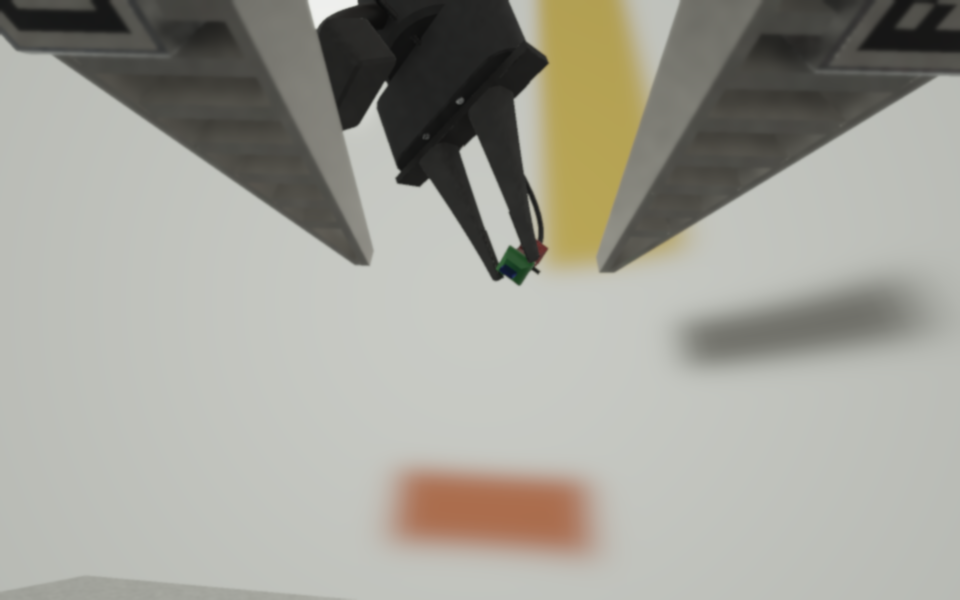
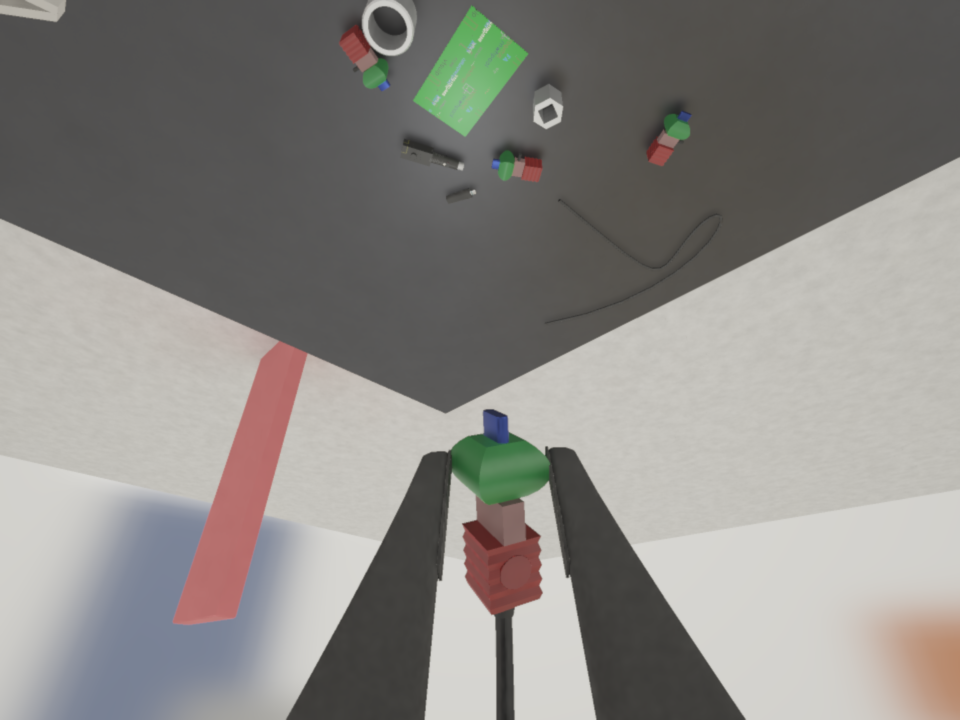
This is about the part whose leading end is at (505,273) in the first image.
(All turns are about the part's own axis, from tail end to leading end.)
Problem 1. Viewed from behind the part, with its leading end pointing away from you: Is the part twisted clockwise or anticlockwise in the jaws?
Clockwise

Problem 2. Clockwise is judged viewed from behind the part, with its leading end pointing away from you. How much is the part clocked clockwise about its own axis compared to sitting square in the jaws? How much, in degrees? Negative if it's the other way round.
26

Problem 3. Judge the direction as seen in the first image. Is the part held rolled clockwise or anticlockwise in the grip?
Anticlockwise

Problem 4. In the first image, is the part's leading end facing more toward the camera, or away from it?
Toward
